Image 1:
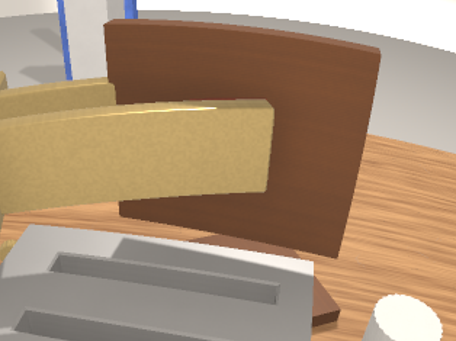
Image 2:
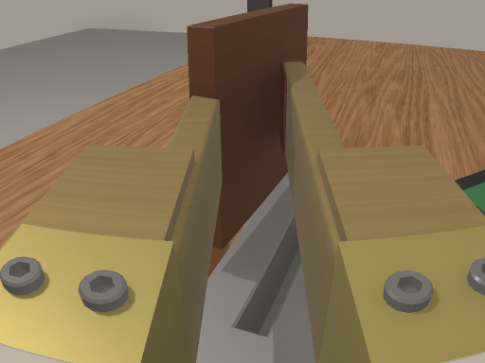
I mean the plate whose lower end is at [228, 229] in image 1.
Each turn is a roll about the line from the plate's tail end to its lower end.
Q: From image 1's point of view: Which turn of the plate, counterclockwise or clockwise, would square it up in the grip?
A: counterclockwise
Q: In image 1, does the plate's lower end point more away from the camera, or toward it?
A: away
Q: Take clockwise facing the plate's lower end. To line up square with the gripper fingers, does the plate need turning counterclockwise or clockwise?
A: clockwise
